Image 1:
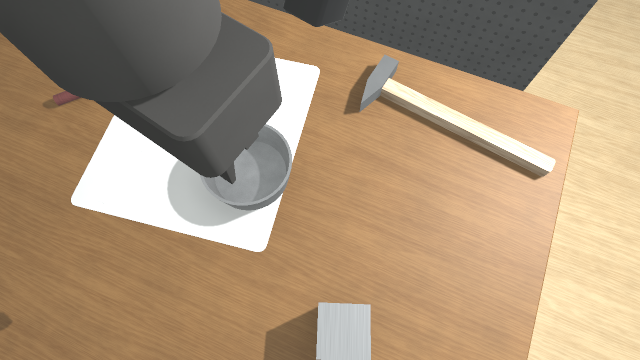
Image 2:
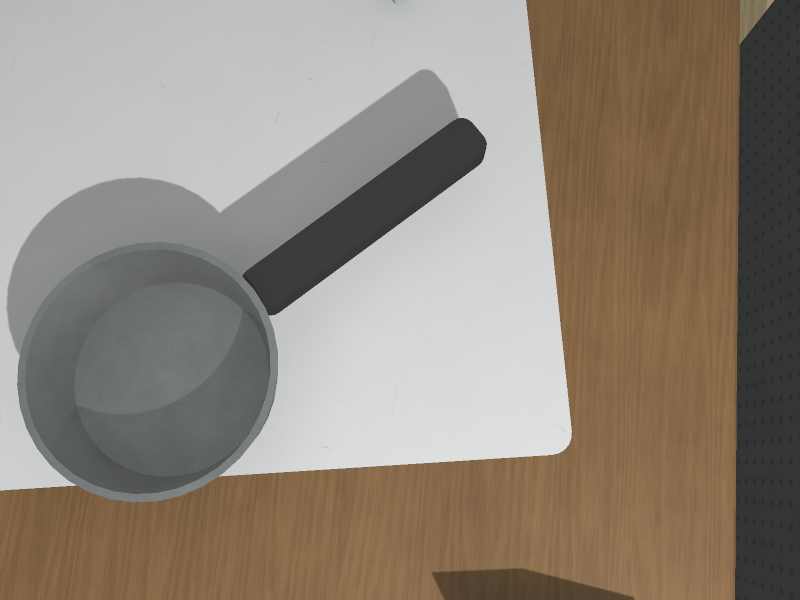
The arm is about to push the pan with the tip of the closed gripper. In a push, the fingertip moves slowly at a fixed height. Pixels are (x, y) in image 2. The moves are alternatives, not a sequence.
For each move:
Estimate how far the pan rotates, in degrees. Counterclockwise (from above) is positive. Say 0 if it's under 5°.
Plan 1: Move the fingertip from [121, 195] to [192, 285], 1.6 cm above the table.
-11
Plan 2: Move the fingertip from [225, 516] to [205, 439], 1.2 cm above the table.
0
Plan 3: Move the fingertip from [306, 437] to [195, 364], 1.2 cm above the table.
0
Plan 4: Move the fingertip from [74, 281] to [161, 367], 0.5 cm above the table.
23
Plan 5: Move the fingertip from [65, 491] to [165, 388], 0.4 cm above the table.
0
